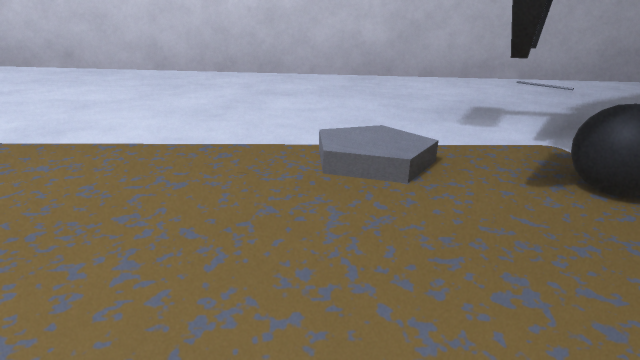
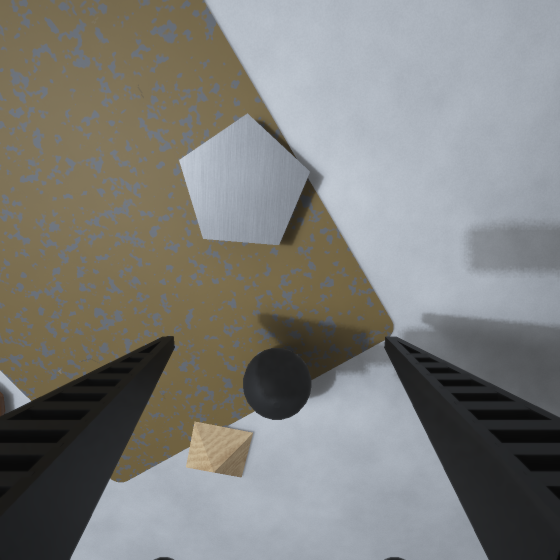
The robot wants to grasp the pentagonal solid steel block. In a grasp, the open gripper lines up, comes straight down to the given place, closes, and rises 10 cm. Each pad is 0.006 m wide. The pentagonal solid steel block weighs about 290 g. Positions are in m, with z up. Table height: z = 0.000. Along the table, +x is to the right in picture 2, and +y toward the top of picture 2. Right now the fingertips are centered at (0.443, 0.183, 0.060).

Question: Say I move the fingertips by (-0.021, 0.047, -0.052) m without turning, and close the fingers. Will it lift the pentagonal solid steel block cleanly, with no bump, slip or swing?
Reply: Yes

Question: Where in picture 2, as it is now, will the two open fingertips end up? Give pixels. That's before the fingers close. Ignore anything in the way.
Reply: (157, 220) and (324, 221)

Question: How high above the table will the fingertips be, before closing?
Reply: 0.008 m

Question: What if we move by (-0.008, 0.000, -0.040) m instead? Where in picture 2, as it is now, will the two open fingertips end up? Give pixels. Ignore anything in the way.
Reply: (181, 308) and (347, 308)

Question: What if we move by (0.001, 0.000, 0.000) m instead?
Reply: (177, 341) and (387, 341)
